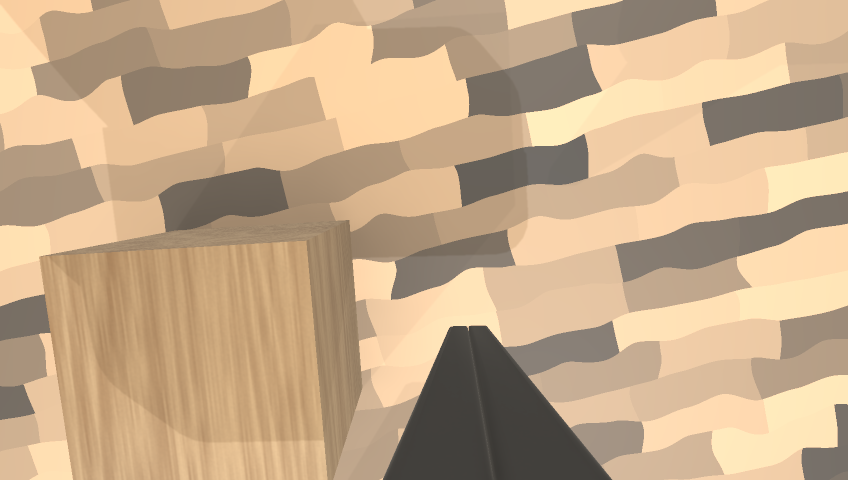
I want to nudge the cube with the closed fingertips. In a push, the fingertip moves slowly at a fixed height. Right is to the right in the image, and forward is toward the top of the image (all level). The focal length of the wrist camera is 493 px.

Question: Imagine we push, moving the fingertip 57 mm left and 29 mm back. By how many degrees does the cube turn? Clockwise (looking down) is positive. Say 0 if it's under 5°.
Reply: 36

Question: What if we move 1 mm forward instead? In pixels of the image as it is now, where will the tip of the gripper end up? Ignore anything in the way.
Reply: (467, 328)

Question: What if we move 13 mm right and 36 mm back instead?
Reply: (512, 454)
